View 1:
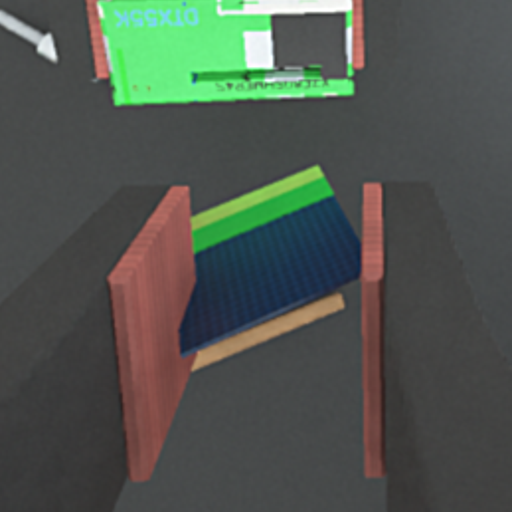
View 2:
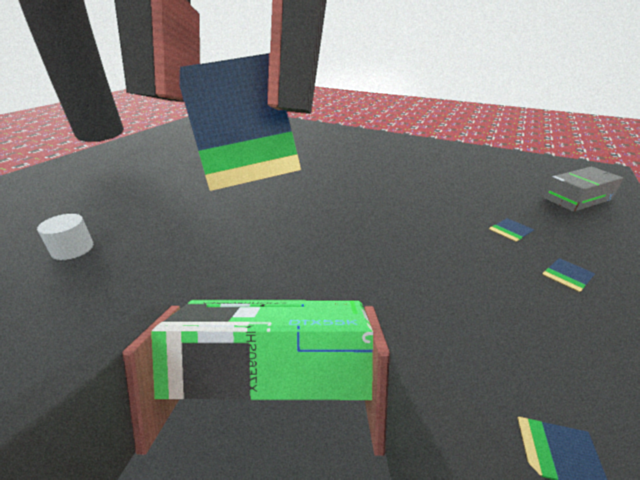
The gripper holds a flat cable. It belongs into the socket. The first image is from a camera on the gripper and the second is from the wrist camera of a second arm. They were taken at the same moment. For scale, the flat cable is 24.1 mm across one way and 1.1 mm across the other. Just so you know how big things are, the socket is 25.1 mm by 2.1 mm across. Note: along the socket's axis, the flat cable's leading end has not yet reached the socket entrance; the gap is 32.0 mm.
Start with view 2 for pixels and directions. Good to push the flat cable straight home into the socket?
Not yet. Swing the flat cable's tail end 14° right and 5° away from the camera, pivoting on its leading end. Twist it 15° clockwise, as seen from its tail end. Shift the flat cable 0.9 mm left and 5.7 mm towards the camera. Then push it straight in.
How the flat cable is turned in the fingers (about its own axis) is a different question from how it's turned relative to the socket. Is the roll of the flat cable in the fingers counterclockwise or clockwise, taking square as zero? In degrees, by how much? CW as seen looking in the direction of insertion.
counterclockwise, 15°
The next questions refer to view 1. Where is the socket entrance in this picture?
(255, 75)
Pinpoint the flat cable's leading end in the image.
(246, 197)
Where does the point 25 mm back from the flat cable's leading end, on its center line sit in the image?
(274, 289)
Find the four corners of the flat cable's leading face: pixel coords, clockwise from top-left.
(170, 226), (317, 165), (319, 171), (172, 231)
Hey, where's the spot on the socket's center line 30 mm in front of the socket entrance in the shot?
(243, 159)
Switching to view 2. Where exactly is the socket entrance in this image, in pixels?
(255, 305)
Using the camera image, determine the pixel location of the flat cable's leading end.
(256, 179)
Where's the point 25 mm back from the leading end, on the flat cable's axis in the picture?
(230, 79)
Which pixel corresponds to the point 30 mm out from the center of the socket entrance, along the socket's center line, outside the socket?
(253, 186)
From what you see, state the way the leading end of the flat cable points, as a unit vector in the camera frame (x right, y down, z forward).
[0.22, 0.95, 0.23]
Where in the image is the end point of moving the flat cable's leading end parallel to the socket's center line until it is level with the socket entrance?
(258, 299)
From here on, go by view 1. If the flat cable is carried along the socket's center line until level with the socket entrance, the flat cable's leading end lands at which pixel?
(258, 101)
